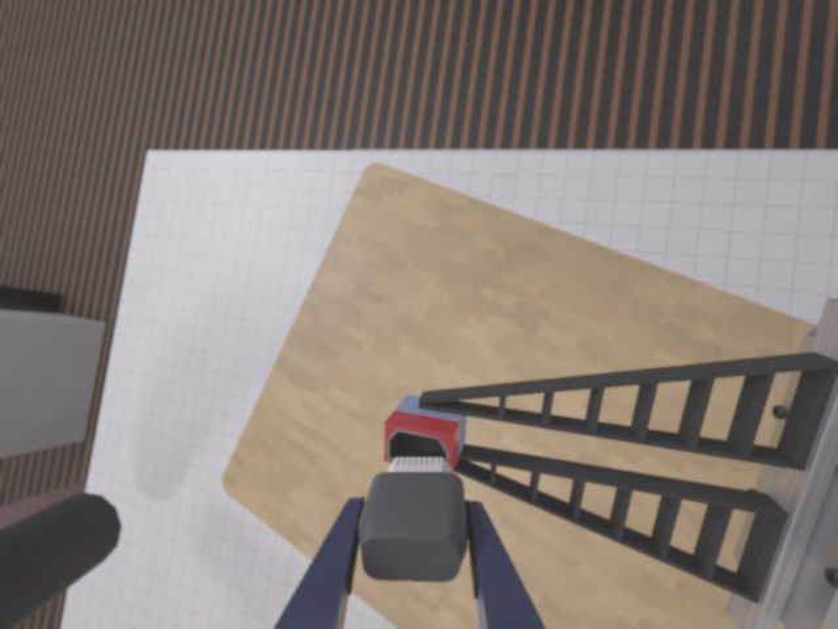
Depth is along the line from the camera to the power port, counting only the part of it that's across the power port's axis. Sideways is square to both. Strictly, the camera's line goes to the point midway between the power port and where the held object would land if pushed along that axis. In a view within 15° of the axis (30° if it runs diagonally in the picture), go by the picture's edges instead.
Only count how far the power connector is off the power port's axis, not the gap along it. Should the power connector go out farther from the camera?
Yes
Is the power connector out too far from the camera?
No
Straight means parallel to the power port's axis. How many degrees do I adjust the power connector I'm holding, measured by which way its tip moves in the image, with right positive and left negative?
13°
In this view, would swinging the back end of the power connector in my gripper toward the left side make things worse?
No
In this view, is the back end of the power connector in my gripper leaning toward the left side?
No
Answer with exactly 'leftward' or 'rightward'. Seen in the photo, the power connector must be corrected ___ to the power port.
leftward
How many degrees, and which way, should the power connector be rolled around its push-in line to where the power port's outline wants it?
4° clockwise.
